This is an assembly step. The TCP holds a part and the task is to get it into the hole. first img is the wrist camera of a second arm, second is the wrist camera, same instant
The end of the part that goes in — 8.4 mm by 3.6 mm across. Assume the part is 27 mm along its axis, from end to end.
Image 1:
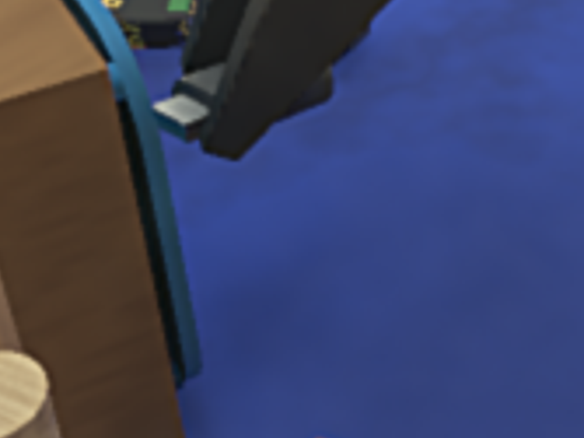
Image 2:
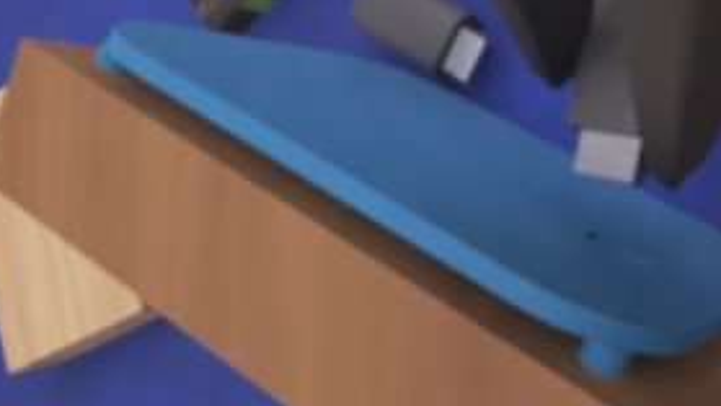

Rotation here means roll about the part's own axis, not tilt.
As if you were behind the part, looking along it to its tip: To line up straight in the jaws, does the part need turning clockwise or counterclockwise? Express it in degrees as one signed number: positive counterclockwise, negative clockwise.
11
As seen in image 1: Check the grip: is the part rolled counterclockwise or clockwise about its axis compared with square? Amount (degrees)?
11° counterclockwise
